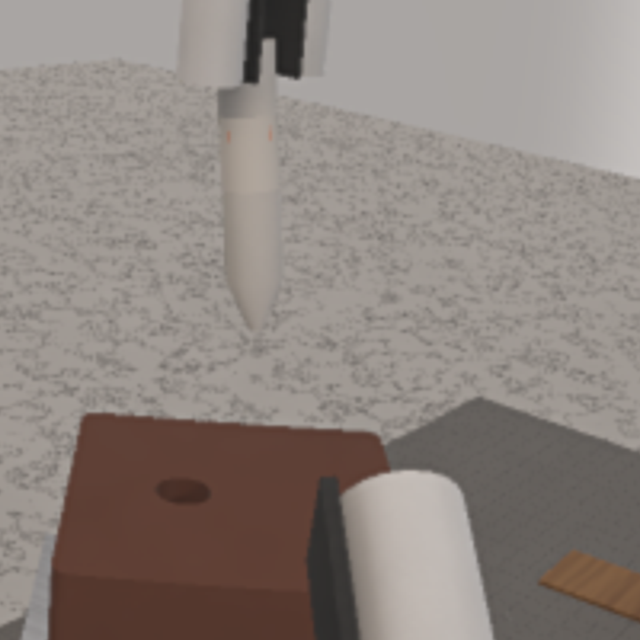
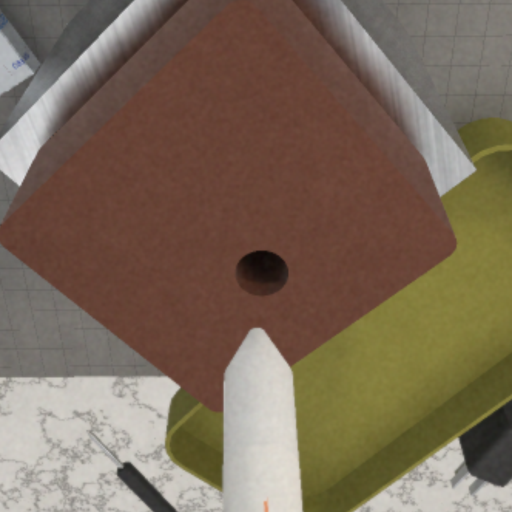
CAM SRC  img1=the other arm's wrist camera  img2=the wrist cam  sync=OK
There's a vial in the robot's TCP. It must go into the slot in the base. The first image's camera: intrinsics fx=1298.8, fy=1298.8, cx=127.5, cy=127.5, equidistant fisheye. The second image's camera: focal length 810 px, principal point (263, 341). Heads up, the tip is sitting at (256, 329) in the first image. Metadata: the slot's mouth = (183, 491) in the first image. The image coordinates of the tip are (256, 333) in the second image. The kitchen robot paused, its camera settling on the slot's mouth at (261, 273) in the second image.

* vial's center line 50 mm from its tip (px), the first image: (247, 94)
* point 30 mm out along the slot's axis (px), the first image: (194, 372)
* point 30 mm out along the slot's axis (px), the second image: (262, 349)
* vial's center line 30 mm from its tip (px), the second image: (261, 464)
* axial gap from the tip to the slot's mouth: 44.7 mm
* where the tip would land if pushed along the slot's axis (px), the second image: (256, 218)
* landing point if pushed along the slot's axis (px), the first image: (236, 513)
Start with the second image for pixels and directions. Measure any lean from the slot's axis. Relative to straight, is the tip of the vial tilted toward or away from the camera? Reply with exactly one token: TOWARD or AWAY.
TOWARD
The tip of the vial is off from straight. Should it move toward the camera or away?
away
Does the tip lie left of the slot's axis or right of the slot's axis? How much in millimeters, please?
left, 1.1 mm
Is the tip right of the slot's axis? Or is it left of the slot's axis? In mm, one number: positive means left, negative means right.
1.1
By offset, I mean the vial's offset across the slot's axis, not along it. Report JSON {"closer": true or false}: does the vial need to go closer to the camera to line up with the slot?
{"closer": false}
